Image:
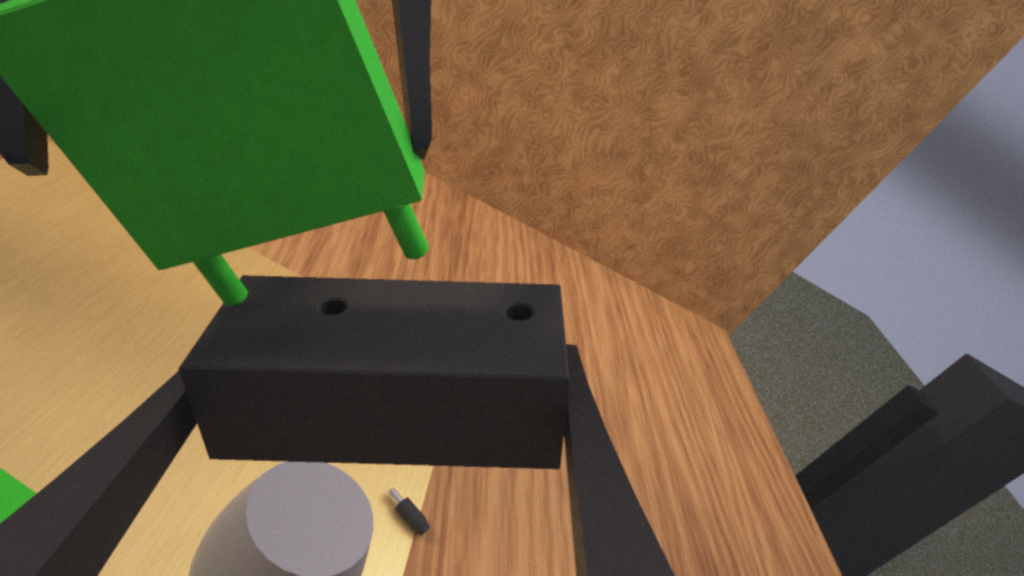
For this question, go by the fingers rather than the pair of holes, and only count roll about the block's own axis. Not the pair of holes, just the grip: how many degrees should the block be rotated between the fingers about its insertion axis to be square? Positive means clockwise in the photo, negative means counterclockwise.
-12°
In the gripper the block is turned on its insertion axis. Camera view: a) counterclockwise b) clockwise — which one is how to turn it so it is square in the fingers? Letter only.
a
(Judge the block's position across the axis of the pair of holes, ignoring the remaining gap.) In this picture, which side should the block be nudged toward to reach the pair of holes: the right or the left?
It should be nudged toward the right.
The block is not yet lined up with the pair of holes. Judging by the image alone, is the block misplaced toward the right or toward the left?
Toward the left
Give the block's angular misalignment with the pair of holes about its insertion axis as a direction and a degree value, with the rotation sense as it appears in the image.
anticlockwise 4 deg
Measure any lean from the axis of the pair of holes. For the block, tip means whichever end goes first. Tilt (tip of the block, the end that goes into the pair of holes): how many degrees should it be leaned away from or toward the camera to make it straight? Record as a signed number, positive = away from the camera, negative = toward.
-3°
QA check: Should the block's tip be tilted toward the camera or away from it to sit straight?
The tip should be tilted 3° toward the camera.
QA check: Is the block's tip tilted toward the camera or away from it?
The tip is tilted 3° away from the camera.
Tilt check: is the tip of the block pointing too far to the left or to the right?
right
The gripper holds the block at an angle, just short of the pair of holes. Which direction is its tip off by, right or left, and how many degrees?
Right, 18 degrees
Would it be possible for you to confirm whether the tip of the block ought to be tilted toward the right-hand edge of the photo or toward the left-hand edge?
It ought to be tilted toward the left-hand edge.
